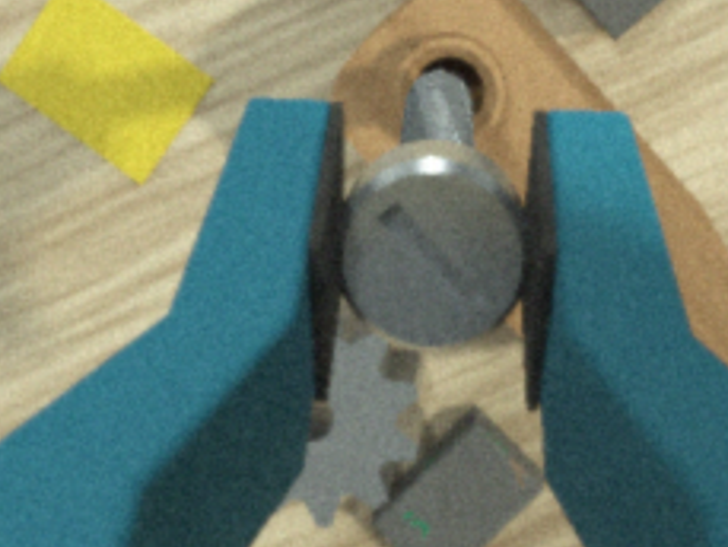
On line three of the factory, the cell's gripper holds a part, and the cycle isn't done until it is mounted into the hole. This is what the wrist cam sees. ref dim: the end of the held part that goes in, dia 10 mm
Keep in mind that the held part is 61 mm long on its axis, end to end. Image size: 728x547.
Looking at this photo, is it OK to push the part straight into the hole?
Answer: No. Tilt the part's tail end 3 deg to the left, pivoting on its tip. Shift the part 0.10 cm to the right. Then push it straight in.
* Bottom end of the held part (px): (438, 102)
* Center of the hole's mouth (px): (448, 94)
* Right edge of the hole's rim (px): (484, 94)
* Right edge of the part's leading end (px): (470, 102)
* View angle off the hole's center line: 12 deg
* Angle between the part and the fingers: 27 deg
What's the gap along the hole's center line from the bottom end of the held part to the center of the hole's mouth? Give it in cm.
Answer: Hard to tell from nearly end-on: roughly 0.00 to 1.10 cm. A side view would settle it.
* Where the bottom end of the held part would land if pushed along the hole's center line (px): (441, 93)
